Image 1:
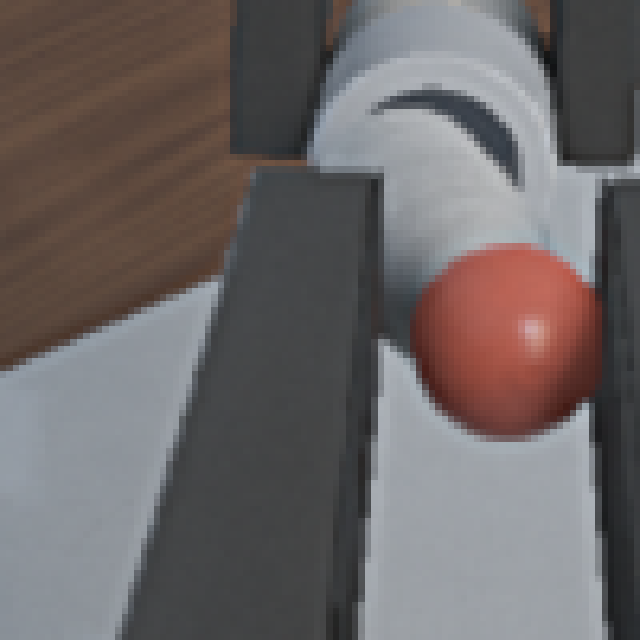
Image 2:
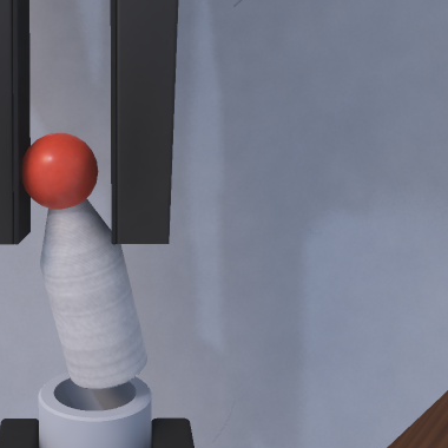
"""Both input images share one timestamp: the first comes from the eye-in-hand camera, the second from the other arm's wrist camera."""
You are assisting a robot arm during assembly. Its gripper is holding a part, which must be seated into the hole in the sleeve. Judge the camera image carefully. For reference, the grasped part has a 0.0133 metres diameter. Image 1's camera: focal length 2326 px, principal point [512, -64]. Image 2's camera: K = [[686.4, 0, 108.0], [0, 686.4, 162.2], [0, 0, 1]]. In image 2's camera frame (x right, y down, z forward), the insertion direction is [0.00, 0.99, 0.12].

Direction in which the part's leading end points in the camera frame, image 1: [-0.23, -0.15, 0.96]

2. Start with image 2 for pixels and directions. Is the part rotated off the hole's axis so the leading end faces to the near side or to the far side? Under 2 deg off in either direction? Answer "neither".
Far side

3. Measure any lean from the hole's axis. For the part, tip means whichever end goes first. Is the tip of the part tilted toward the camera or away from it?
away
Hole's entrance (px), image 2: [95, 391]
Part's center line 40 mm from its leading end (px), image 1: [529, 370]
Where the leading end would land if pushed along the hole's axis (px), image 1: [401, 172]
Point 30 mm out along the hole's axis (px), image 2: [94, 215]
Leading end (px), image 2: [109, 367]
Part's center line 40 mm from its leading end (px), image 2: [51, 139]
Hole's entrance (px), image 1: [432, 172]
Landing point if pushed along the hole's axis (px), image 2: [109, 391]
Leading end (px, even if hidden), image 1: [400, 193]

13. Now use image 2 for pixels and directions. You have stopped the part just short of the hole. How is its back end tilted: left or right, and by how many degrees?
Left, 13°

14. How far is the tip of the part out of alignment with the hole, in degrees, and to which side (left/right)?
13 degrees, right
